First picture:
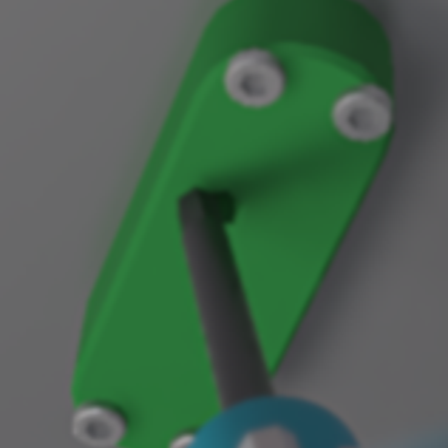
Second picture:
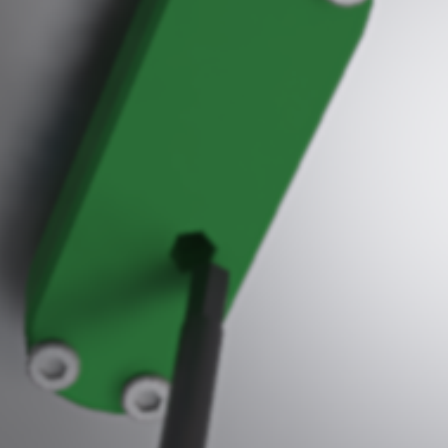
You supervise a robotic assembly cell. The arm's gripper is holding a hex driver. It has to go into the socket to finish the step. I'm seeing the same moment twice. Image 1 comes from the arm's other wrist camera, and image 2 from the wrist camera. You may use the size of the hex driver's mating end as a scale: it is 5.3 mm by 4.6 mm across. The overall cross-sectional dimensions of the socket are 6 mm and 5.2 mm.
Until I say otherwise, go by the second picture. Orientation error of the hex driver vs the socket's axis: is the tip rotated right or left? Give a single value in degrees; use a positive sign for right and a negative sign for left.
+14
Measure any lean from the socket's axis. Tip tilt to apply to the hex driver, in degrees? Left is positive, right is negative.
+14°
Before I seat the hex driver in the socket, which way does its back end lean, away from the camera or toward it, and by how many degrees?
Away from the camera, by 15 degrees.
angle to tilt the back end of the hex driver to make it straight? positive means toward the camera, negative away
+15°
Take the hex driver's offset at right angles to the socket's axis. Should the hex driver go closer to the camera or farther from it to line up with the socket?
Closer
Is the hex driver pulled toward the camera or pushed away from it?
pushed
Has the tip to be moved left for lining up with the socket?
Yes
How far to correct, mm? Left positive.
2 mm
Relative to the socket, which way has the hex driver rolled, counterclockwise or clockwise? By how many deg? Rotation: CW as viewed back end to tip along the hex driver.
Counterclockwise, 21 degrees
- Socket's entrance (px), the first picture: (217, 209)
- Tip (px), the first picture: (196, 206)
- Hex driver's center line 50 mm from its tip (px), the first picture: (249, 404)
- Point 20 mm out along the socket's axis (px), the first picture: (205, 327)
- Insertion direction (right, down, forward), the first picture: [0.01, -0.50, 0.87]
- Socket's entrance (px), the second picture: (192, 252)
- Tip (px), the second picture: (211, 275)
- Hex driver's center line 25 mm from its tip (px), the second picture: (186, 422)
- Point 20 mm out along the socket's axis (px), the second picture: (205, 323)
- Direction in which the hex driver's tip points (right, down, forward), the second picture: [0.18, -0.71, 0.68]
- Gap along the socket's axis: 2 mm
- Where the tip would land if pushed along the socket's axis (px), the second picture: (210, 268)
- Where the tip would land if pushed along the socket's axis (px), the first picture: (197, 195)
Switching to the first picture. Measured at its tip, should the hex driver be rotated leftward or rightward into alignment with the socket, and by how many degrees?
Rightward, 8°
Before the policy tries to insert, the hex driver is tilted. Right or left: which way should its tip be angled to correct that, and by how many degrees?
Right, 8 degrees
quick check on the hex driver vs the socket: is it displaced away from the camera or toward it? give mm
toward the camera, 2 mm
